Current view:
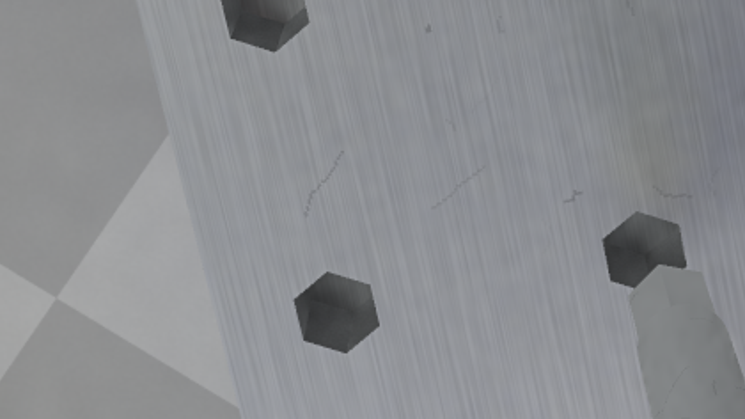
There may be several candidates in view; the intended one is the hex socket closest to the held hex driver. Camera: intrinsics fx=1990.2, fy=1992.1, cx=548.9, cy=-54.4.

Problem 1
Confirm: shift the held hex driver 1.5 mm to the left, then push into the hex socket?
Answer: Not yet. Turn the held hex driver 6° clockwise, as seen from its tail end. Then make that move, and slide it straight in.
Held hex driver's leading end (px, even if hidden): (670, 301)
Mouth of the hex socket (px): (644, 252)
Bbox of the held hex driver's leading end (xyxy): [634, 268, 706, 334]
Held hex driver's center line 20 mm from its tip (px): (698, 398)
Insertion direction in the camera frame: [-0.04, -0.24, 0.97]
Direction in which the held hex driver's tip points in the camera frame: [-0.06, -0.25, 0.97]
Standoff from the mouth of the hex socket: 11.8 mm
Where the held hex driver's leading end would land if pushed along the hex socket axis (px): (659, 253)
